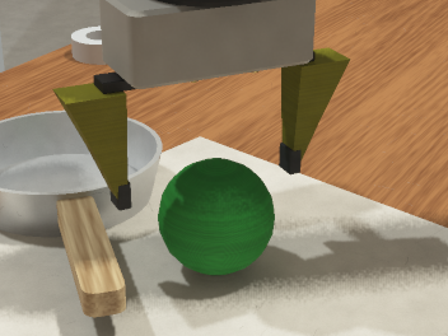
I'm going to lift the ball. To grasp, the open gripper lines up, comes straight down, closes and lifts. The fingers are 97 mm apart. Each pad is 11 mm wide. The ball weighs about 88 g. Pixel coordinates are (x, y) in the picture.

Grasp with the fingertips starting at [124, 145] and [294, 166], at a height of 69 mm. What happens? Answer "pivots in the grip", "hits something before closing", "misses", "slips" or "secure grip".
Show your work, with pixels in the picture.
Way in: clear.
Between the pads: nothing. They close 4 mm short of it.
Answer: misses
